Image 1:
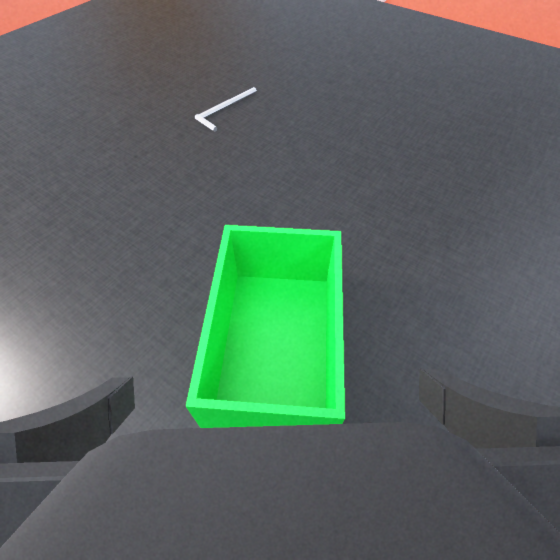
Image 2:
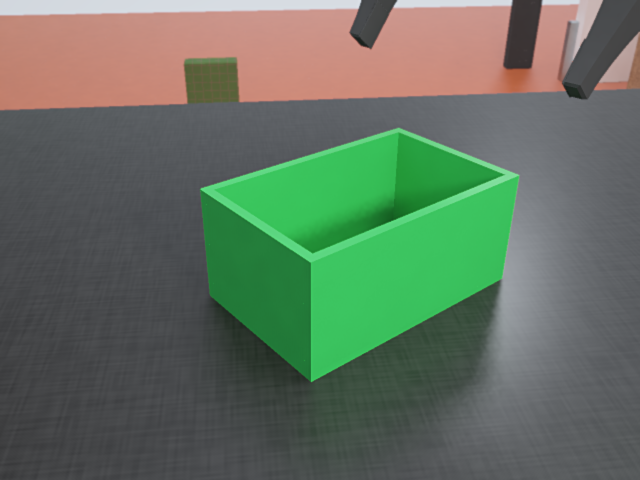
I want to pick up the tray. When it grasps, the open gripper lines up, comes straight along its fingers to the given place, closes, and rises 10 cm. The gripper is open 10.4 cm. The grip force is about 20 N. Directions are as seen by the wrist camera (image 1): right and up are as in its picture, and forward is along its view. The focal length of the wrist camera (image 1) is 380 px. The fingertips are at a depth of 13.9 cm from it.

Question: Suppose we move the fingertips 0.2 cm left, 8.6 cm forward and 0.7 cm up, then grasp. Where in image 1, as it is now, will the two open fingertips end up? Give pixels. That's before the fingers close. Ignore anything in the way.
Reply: [187, 337] and [362, 332]

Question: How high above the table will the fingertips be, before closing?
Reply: 2.3 cm

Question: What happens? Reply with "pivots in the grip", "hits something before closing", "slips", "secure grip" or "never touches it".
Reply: secure grip

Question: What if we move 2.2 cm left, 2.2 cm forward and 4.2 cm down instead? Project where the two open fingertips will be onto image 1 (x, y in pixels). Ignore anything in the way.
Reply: [102, 476] and [348, 469]

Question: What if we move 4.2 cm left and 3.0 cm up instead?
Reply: [17, 310] and [303, 303]

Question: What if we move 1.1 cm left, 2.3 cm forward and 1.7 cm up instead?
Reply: [129, 335] and [373, 328]

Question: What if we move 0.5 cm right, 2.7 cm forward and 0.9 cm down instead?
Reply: [169, 394] and [408, 387]

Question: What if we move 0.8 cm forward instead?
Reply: [141, 386] and [411, 378]

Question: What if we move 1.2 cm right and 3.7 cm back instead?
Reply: [124, 433] and [513, 422]

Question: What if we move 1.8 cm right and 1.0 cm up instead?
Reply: [182, 364] and [467, 356]

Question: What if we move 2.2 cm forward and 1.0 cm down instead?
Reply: [154, 401] and [400, 394]
